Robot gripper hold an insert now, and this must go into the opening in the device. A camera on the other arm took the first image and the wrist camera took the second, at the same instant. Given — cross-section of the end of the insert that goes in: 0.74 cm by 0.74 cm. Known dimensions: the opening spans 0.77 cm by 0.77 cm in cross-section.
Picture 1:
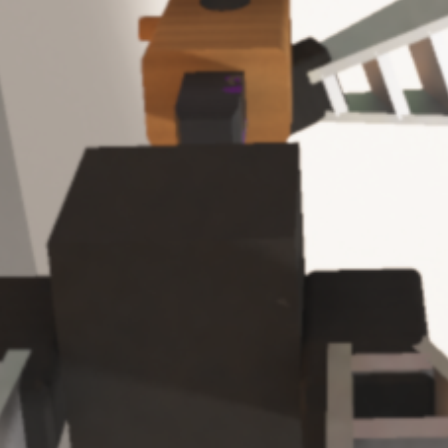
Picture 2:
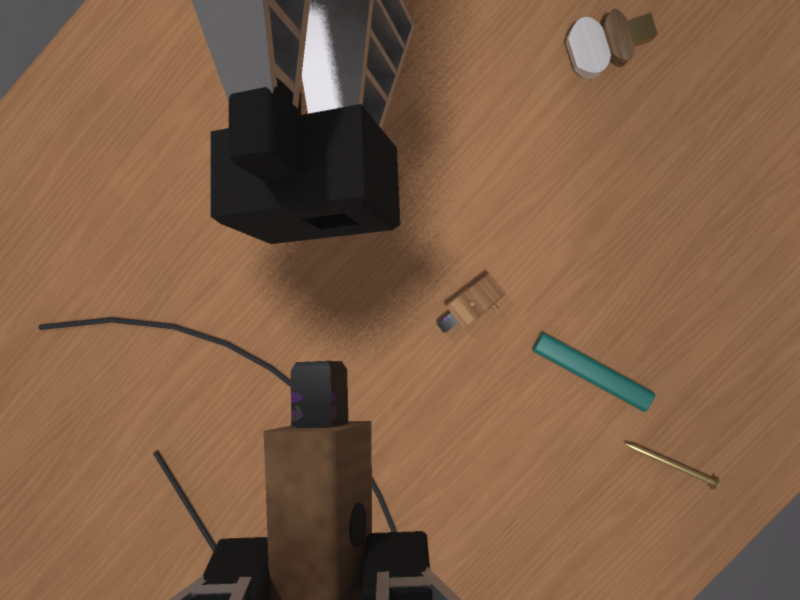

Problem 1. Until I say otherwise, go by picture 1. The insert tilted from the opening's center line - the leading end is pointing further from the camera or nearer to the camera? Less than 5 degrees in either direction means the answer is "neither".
neither
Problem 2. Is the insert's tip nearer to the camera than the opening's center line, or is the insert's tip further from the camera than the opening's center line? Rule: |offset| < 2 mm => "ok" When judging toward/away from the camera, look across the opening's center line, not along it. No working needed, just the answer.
Further
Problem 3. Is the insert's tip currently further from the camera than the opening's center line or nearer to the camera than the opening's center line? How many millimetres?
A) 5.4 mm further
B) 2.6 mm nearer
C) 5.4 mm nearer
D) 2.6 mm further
A
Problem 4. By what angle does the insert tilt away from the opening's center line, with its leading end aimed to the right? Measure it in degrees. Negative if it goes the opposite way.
0
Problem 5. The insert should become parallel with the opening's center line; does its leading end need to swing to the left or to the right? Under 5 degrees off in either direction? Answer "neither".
neither
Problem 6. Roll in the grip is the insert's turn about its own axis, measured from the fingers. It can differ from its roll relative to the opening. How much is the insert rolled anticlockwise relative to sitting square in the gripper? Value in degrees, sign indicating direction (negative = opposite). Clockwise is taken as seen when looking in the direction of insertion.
17
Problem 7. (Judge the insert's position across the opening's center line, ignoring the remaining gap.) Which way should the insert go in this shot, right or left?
It should go right.
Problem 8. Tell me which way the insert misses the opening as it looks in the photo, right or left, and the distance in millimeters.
Left, 2.8 millimeters
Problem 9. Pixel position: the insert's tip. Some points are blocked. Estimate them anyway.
(206, 143)
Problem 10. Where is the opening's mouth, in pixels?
(219, 223)
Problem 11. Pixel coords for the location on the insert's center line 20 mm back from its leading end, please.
(222, 66)
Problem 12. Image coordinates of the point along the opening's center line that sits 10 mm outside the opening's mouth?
(228, 167)
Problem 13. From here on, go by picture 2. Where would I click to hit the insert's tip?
(319, 361)
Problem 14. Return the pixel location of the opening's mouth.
(331, 221)
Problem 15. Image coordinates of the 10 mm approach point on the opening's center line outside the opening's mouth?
(332, 279)
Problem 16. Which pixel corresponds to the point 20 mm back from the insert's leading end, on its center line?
(321, 480)
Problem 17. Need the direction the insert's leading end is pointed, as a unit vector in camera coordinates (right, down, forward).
[-0.04, -0.99, 0.12]
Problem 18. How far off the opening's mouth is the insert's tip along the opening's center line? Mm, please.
23.4 mm
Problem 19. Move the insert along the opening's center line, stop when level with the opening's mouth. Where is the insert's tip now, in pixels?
(316, 229)
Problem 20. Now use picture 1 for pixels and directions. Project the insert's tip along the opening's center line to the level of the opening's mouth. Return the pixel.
(180, 267)
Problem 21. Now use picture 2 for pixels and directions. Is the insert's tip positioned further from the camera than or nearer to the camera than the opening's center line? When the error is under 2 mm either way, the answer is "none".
Further
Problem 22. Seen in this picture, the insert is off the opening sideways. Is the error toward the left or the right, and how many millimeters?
Toward the left, 2.7 mm
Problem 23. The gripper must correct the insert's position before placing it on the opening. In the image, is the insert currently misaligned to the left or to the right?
To the left
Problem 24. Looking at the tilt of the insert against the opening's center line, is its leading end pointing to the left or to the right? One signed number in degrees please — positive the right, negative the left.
0
